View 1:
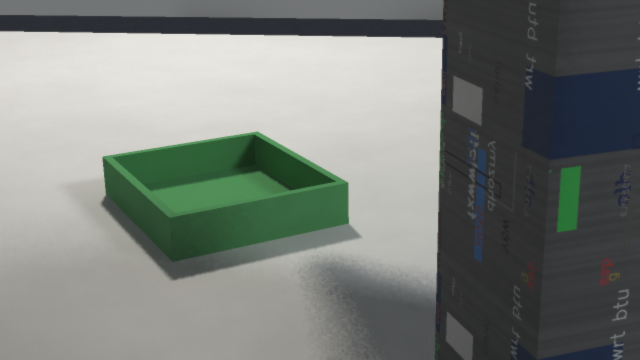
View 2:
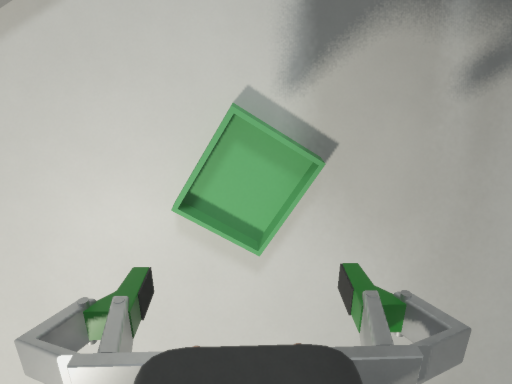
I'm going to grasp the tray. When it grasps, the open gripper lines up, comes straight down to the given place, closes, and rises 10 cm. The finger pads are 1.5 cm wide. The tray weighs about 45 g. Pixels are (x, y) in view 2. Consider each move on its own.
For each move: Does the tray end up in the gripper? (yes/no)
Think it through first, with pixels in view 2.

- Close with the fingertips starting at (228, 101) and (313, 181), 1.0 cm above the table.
Way in: clear.
The fingers overlap it by 1.1 cm from their tips.
Width at the pads: 8.9 cm
Once gripped, the pads press on it about 5° from head-on.
Weight: about 45 g
Center of mass: (246, 181), 4.5 cm horizontally from the middle of where it's gripped
The pads can hold that.
Answer: yes

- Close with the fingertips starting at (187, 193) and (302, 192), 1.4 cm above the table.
Way in: a finger hits the tray at (305, 185).
Answer: no

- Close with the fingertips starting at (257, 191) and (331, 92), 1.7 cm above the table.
Way in: clear.
The fingers overlap it by 0.3 cm from their tips.
Width at the pads: 0.4 cm
Once gripped, the pads press on it head-on.
Weight: about 45 g
Center of mass: (246, 181), 4.9 cm horizontally from the middle of where it's gripped
The pads can hold that.
Answer: yes

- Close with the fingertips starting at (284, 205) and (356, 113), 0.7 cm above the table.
Way in: a finger hits the tray at (290, 214).
Answer: no

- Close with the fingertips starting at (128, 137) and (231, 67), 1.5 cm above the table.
Way in: clear.
Between the pads: nothing. They close 1.5 cm to the side of it.
Answer: no
